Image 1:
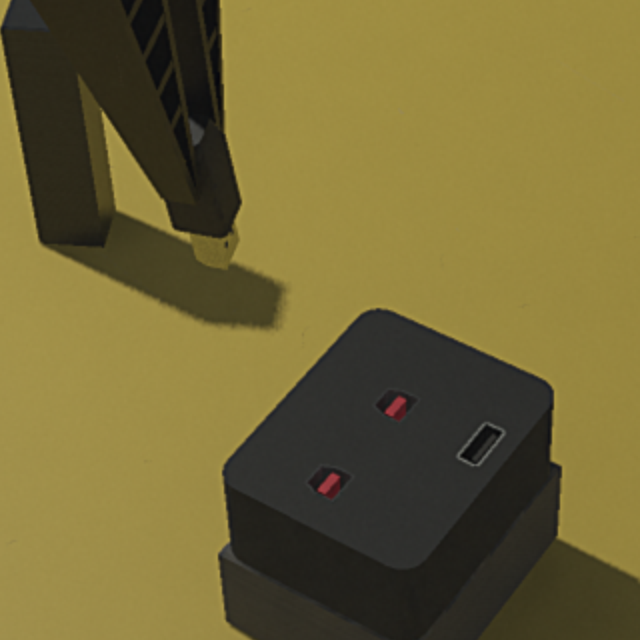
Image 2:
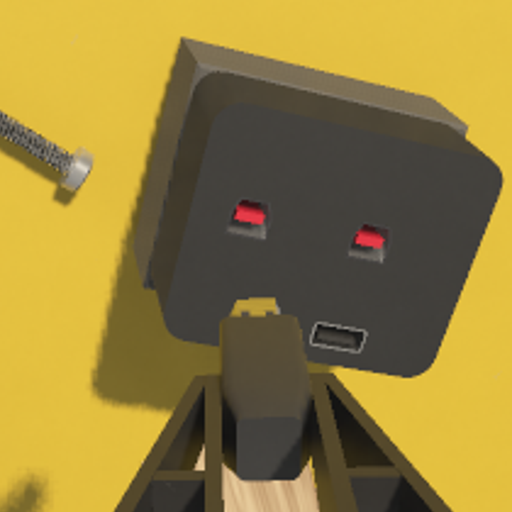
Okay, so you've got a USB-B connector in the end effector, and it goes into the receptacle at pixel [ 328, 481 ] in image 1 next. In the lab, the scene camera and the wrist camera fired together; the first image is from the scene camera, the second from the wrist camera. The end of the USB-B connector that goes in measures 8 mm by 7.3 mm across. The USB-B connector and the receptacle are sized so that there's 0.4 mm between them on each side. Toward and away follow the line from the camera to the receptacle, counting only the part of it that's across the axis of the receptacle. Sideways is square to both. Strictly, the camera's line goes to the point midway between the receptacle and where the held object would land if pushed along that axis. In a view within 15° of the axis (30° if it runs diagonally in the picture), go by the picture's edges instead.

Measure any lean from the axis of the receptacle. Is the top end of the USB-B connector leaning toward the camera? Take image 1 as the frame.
Yes
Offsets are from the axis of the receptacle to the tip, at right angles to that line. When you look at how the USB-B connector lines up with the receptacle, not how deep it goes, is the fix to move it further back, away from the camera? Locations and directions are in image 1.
Yes
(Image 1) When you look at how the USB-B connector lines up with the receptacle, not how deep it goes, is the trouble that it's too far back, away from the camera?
No
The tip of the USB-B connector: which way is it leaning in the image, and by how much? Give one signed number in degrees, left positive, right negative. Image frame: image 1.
-5.6°
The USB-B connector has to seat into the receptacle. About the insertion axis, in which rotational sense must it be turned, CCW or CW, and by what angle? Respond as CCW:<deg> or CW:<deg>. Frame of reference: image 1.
CW:15.4
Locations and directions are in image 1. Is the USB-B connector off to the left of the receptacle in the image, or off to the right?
It's off to the left.
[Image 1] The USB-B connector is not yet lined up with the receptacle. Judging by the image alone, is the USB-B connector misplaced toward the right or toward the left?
Toward the left
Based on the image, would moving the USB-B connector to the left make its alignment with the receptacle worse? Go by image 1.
Yes
